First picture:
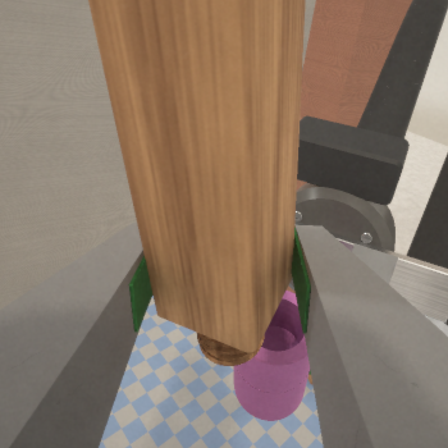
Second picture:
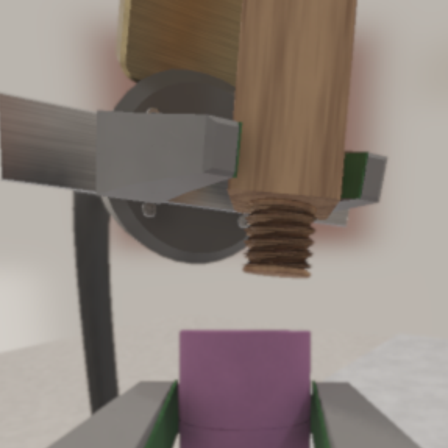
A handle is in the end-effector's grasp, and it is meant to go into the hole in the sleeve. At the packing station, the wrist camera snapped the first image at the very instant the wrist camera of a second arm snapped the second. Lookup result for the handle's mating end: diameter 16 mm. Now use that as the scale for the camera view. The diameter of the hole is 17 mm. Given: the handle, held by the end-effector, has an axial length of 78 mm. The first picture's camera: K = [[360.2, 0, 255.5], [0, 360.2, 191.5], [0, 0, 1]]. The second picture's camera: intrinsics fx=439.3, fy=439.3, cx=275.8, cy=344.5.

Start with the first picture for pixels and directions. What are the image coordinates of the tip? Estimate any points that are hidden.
(231, 336)
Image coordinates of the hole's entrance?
(276, 322)
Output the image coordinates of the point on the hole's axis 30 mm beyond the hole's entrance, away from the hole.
(284, 248)
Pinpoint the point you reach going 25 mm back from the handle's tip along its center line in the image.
(225, 257)
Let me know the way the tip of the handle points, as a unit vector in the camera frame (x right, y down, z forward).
[0.01, 0.85, 0.53]
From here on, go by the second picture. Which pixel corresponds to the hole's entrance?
(245, 329)
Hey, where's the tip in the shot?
(276, 275)
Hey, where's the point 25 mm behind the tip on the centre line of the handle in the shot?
(286, 158)
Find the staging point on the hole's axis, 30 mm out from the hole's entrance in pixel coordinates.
(246, 166)
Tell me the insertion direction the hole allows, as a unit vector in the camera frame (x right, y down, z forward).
[-0.01, 1.00, 0.03]
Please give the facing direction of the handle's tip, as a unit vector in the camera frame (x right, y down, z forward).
[-0.08, 0.99, 0.09]
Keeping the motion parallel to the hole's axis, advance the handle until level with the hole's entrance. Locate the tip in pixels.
(276, 330)
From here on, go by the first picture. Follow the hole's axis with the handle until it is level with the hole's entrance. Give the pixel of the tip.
(231, 362)
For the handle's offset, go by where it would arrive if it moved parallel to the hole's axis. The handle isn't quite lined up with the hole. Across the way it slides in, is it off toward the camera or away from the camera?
toward
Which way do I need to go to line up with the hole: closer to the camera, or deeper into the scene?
Deeper into the scene.
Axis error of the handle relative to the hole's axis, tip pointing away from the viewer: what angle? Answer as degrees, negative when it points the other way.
-5.0
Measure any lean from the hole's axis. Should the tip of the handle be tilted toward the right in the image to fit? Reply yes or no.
no
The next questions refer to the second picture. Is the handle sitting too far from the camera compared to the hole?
Yes
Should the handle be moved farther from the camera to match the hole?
No
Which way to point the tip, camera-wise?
Toward the camera.
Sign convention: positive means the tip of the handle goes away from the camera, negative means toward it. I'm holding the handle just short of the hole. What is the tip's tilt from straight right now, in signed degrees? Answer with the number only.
3.7
